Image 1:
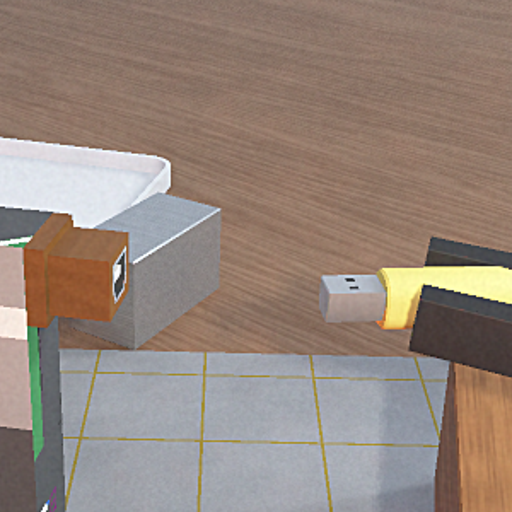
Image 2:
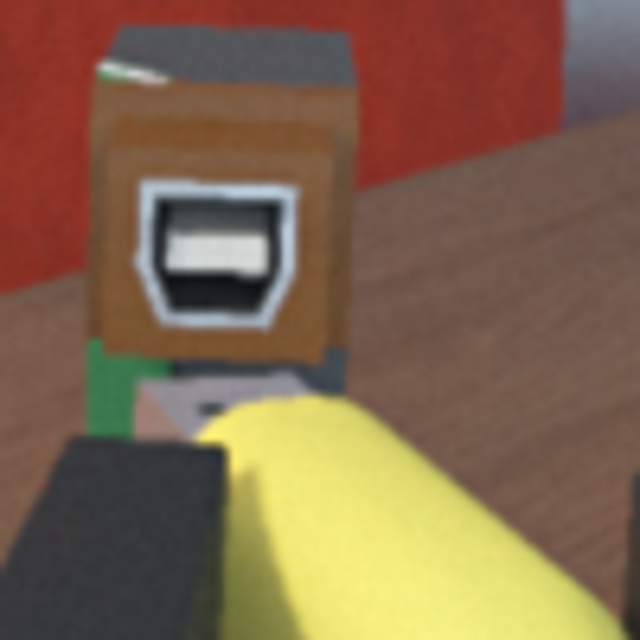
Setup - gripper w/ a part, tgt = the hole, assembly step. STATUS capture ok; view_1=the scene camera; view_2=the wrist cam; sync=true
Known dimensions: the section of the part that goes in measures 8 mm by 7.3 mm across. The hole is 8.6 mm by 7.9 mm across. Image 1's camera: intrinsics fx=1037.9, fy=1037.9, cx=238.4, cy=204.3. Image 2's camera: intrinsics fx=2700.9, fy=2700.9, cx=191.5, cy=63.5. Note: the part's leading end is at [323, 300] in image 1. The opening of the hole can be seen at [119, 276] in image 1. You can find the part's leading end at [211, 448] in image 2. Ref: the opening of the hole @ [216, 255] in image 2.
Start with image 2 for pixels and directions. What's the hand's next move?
Tilt the part's tail end 17.6 deg to the left, pivoting on its tip. Move the part 1 mm to the left and 1 mm toward the top of the picture. Then slide it straight in.
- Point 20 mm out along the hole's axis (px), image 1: [212, 286]
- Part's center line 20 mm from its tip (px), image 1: [417, 297]
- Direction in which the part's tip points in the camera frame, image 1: [-0.99, 0.01, -0.14]
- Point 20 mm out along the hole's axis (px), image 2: [207, 325]
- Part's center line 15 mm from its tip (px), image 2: [304, 545]
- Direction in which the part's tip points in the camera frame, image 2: [-0.27, -0.15, 0.95]
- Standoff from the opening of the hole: 43 mm
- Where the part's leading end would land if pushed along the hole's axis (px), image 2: [228, 268]
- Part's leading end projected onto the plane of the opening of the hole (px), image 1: [120, 278]
